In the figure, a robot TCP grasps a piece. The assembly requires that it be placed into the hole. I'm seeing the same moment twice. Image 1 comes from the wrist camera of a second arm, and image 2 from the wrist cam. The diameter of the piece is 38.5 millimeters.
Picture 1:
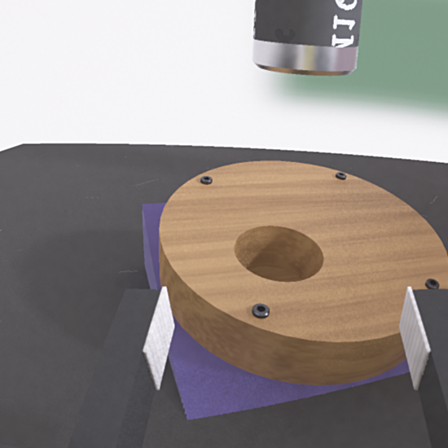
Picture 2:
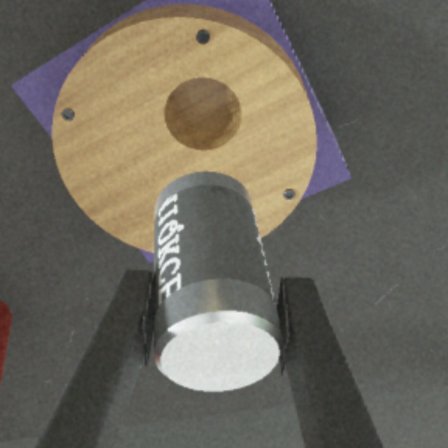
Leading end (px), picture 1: (303, 68)
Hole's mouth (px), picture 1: (279, 251)
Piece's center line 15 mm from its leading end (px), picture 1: (306, 28)
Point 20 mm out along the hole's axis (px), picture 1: (286, 214)
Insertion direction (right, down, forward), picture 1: [-0.16, 0.81, 0.57]
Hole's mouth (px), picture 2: (202, 115)
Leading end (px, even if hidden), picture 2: (203, 208)
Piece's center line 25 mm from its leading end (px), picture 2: (208, 252)
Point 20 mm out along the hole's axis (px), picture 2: (200, 131)
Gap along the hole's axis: 83 mm
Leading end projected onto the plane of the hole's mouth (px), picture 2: (210, 121)
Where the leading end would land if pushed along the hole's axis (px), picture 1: (271, 245)

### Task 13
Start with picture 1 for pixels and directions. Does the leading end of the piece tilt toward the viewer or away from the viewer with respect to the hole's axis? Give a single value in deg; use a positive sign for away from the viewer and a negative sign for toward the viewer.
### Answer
-6

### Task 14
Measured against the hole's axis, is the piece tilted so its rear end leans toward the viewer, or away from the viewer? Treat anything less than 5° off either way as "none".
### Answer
Away

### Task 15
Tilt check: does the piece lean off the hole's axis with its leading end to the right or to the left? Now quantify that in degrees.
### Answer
6° right

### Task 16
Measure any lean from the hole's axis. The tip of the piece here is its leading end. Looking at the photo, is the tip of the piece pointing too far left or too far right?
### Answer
It's pointing too far right.

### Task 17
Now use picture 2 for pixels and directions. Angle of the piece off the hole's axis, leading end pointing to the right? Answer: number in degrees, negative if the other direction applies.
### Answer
-7

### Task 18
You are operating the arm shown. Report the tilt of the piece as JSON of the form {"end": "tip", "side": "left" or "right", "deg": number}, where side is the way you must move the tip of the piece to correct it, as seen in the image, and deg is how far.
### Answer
{"end": "tip", "side": "right", "deg": 7}
